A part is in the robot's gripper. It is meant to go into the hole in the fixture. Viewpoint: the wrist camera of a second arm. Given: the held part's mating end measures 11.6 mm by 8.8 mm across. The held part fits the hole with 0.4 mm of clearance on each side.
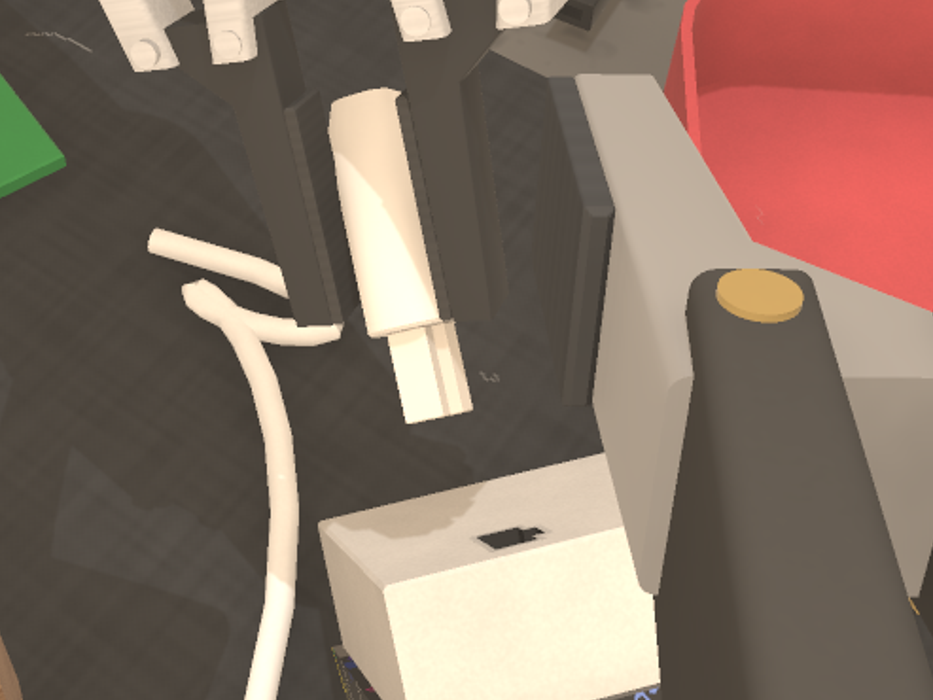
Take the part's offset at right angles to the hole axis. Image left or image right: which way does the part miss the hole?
Image left
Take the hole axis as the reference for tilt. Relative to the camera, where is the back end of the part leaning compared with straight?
Away from the camera
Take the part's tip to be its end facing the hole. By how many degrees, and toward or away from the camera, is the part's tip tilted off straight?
7 degrees, toward the camera.
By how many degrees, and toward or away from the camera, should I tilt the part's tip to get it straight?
7 degrees, away from the camera.
